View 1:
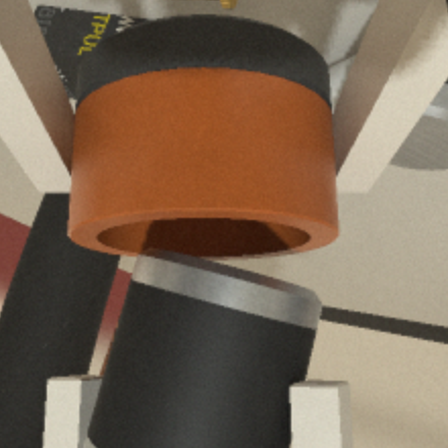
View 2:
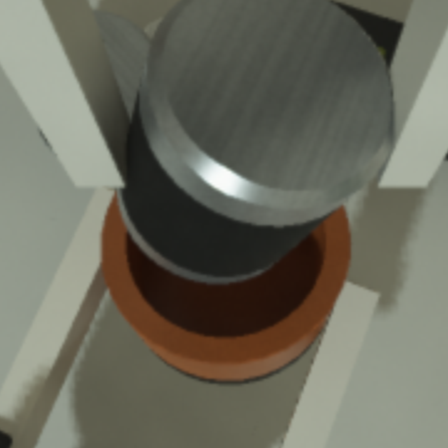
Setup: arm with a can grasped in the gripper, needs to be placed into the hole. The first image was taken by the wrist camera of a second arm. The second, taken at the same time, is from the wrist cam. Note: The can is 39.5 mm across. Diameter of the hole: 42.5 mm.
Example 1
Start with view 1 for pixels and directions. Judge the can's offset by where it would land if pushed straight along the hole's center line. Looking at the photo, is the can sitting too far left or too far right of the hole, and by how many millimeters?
Too far right, 5.6 mm
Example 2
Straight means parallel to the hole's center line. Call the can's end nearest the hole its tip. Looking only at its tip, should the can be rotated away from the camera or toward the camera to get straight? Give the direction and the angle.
Away from the camera, 5°
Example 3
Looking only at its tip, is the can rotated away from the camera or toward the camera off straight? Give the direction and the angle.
Toward the camera, 5°
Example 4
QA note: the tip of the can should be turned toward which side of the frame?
Left
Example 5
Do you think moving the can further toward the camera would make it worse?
No
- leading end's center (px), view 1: (231, 270)
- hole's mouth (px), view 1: (203, 241)
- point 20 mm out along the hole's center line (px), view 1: (203, 343)
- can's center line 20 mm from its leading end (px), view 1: (206, 365)
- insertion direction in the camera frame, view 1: [0.00, -0.97, 0.25]
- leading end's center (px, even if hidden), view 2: (211, 194)
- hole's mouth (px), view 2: (225, 238)
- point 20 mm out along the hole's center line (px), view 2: (222, 203)
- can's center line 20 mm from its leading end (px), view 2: (235, 155)
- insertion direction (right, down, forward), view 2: [-0.01, 0.36, 0.93]
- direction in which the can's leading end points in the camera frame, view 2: [-0.28, 0.34, 0.90]
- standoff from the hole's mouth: 5.0 mm
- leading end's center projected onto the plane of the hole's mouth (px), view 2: (212, 202)
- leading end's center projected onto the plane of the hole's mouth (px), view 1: (230, 246)
